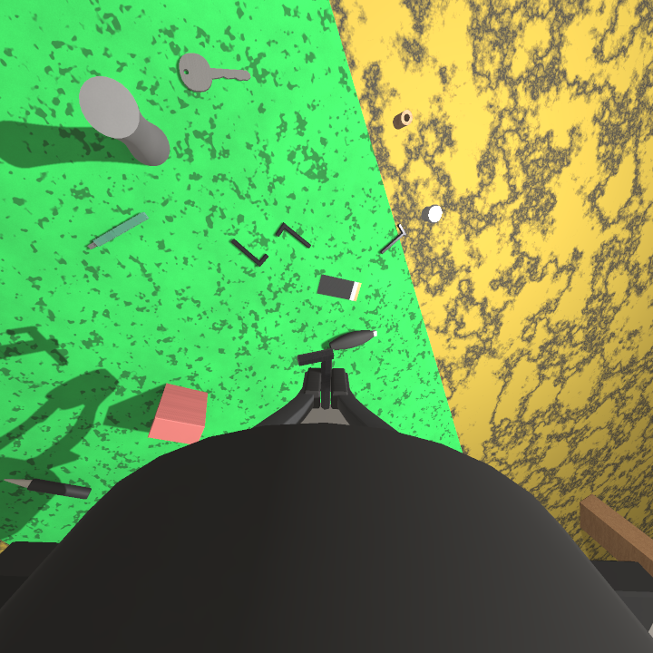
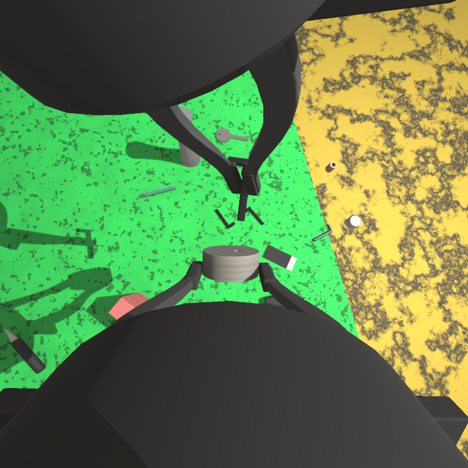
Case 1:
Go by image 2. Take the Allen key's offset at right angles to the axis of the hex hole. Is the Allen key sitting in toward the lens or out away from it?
out
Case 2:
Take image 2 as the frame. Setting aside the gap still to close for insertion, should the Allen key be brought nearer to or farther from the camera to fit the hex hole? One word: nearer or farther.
nearer
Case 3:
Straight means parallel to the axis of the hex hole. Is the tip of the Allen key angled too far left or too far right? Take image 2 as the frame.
Too far left
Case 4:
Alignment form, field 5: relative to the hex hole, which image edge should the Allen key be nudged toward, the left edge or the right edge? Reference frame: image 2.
Left edge
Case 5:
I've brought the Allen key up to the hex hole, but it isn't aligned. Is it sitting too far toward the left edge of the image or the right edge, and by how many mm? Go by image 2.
The right edge, 2 mm
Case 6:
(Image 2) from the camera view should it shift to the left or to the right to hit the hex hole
to the left
